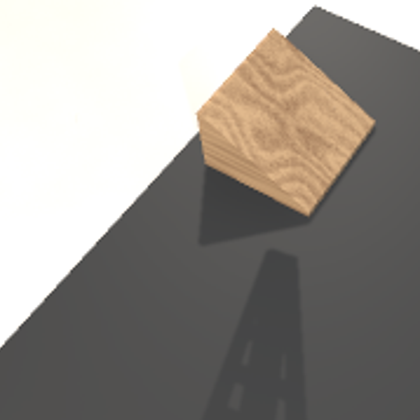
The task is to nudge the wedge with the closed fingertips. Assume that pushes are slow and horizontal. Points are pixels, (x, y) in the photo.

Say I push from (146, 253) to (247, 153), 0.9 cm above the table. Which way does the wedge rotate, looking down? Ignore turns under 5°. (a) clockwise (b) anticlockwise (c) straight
c
